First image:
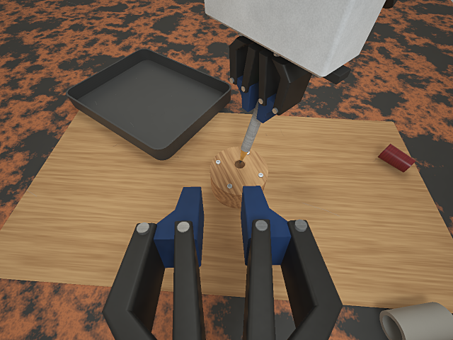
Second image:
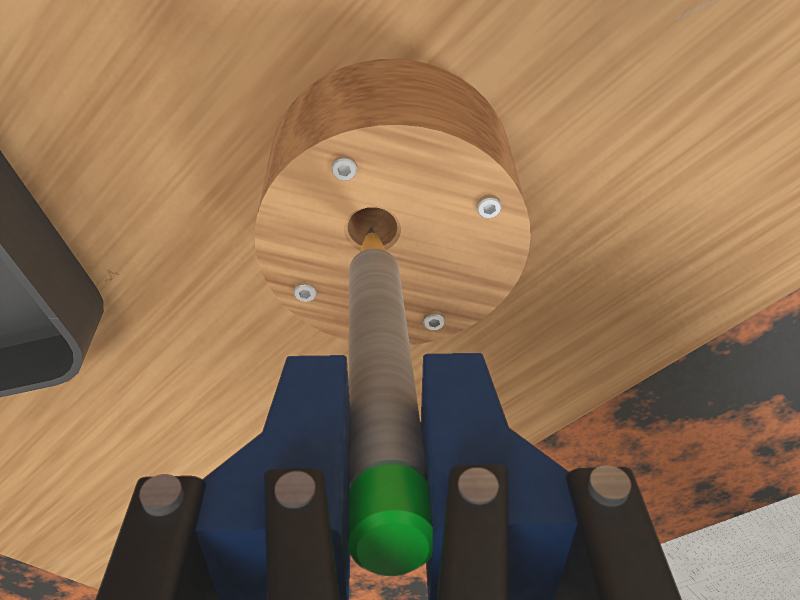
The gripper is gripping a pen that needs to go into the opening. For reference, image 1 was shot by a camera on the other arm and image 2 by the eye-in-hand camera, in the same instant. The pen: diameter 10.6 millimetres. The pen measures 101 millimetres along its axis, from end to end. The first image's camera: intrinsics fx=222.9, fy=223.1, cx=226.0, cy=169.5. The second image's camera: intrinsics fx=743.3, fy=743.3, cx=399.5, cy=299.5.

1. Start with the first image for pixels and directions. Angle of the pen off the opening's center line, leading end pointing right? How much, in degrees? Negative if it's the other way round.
-11
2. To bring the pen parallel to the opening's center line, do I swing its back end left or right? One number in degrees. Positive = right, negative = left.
-11
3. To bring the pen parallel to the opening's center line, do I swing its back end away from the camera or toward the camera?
toward
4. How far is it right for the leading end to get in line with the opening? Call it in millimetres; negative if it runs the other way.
0.0
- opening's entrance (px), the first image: (239, 163)
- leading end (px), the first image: (239, 163)
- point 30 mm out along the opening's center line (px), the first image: (241, 147)
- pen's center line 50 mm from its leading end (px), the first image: (252, 129)
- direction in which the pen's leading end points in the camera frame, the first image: [-0.21, 0.65, 0.73]
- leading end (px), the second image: (371, 229)
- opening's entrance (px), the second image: (372, 230)
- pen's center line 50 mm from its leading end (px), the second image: (378, 334)
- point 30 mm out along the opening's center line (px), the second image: (372, 314)
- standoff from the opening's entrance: 0.3 mm
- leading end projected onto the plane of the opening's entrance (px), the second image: (371, 228)
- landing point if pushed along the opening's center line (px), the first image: (239, 163)
